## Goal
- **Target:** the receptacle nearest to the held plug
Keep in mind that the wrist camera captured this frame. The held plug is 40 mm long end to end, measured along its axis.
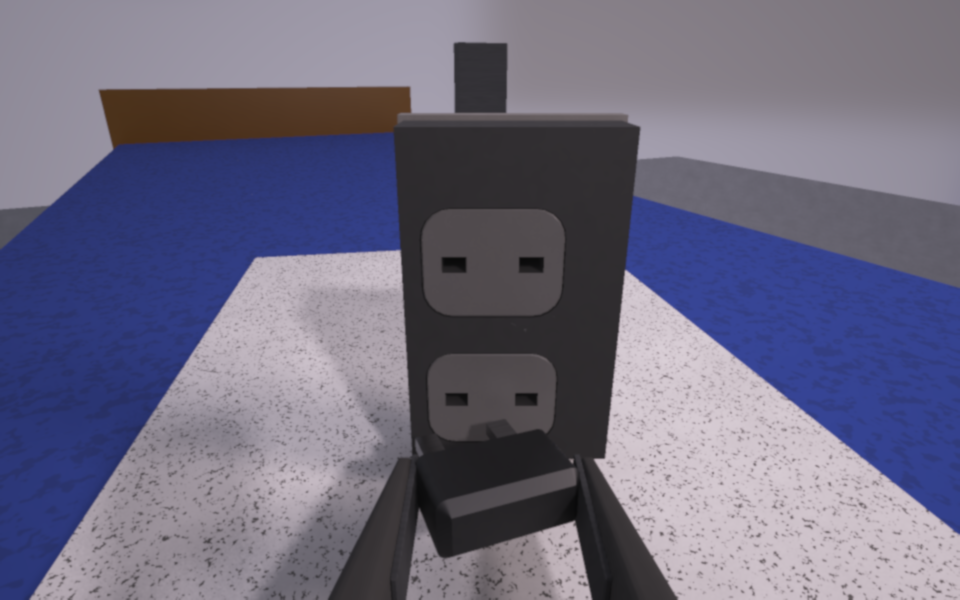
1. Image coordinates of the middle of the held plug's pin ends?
x=461, y=432
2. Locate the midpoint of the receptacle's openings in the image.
x=491, y=399
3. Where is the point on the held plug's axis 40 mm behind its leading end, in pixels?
x=515, y=519
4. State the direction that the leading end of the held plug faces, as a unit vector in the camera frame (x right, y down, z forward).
[-0.35, -0.30, 0.89]
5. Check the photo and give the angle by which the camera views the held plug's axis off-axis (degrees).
36 degrees
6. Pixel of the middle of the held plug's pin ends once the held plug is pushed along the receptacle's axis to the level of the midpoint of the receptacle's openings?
x=462, y=411
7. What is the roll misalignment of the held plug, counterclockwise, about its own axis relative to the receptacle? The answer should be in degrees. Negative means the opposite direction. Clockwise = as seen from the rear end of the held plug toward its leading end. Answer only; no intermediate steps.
0
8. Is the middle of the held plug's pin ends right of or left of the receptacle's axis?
Left
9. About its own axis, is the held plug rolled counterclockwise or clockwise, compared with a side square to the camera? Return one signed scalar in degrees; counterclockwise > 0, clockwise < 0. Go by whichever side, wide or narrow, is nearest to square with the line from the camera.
-26
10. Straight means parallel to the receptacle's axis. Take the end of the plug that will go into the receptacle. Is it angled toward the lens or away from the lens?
Away from the lens
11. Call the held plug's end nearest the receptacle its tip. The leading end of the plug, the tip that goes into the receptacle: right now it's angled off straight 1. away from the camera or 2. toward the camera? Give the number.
1
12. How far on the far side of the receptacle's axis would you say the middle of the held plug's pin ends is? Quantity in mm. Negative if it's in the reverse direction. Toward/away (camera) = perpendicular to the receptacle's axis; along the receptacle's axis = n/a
4.6
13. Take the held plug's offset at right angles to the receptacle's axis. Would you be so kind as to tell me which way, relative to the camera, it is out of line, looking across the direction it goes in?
Away from the camera
